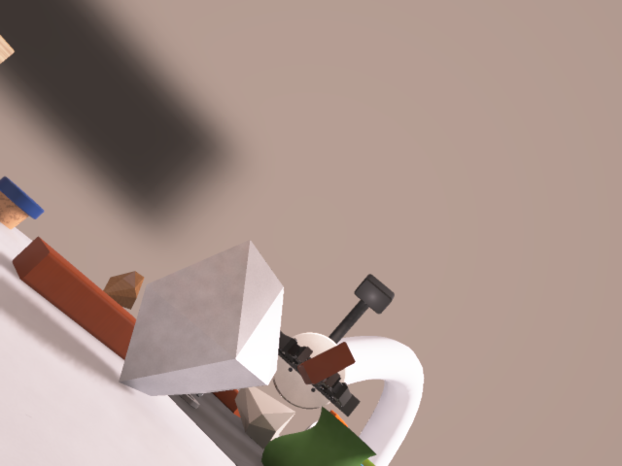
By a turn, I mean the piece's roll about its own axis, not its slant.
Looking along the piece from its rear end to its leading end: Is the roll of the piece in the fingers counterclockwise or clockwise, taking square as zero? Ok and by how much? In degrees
23° counterclockwise
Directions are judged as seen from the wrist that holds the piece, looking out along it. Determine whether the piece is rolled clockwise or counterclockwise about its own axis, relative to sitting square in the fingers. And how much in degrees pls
23° counterclockwise
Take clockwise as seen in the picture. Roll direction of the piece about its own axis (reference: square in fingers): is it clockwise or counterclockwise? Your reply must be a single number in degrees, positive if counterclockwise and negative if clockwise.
-23
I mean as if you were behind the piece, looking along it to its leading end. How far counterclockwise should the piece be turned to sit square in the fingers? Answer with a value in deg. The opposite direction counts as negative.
-23
